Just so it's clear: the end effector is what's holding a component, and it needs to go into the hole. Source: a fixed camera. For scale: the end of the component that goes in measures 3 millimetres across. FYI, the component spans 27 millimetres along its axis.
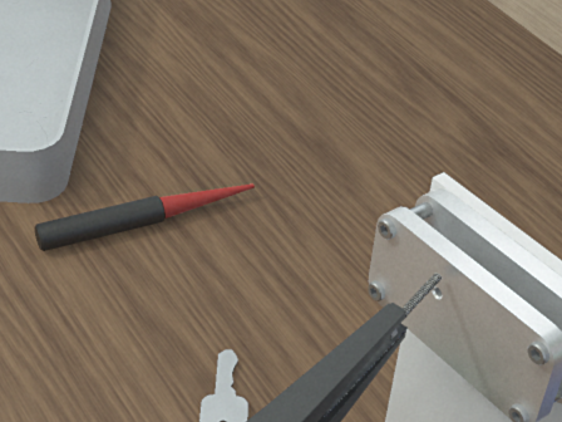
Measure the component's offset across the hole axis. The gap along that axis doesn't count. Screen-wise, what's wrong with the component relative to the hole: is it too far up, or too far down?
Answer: It's too far up on the screen.
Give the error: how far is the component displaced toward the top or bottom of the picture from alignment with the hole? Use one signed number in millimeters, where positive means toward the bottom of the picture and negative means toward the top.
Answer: -4.5 mm
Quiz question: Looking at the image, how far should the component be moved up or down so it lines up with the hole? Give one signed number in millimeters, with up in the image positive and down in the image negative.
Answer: -4.5 mm
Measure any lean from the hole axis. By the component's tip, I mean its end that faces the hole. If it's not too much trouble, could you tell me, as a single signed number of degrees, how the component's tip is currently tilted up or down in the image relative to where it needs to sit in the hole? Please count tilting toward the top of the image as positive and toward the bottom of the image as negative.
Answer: +16°
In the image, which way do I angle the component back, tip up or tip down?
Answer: Tip down
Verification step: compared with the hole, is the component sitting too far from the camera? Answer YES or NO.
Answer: NO
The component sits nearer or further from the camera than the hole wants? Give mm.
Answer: Nearer, 8.0 mm.
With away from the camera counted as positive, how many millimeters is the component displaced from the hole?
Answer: -8.0 mm
